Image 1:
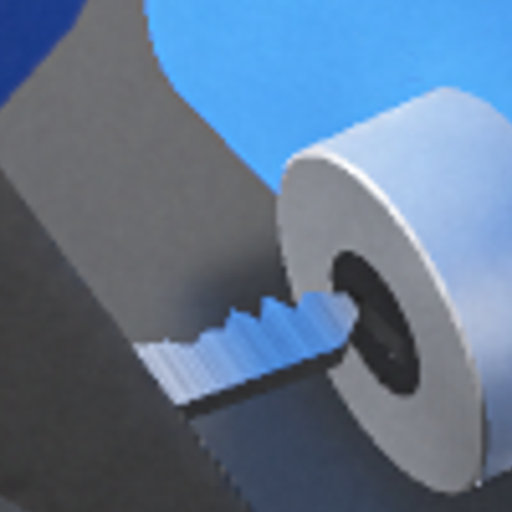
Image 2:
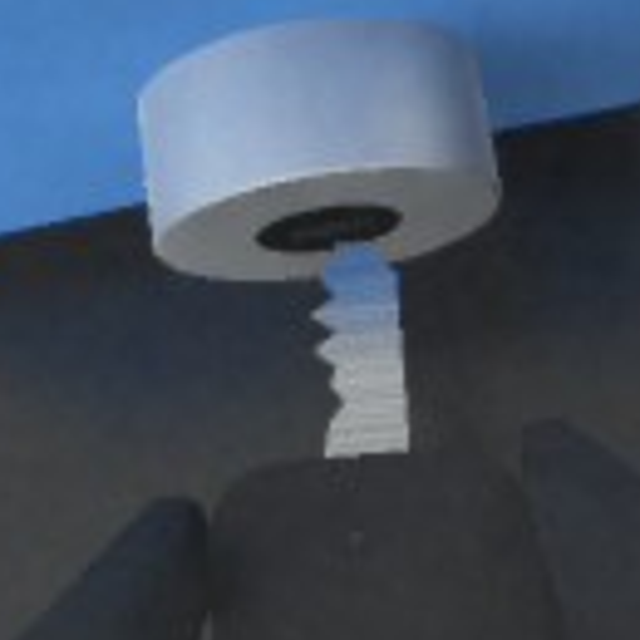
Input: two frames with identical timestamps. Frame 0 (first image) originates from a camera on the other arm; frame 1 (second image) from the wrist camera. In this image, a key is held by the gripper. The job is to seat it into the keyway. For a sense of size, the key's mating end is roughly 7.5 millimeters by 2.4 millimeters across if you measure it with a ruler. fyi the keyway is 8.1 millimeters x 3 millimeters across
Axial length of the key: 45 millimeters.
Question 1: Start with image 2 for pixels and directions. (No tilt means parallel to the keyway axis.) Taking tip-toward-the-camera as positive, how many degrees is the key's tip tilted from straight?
-4 degrees
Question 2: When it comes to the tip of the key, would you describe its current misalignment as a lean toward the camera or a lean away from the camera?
Away
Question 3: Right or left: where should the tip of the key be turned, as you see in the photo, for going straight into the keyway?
left
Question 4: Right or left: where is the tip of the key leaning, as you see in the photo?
right
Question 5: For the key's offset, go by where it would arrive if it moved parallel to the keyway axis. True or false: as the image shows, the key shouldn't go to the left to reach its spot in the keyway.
False
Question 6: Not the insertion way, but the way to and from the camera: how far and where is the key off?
5.6 mm too close to the camera
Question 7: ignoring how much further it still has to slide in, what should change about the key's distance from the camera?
make it farther
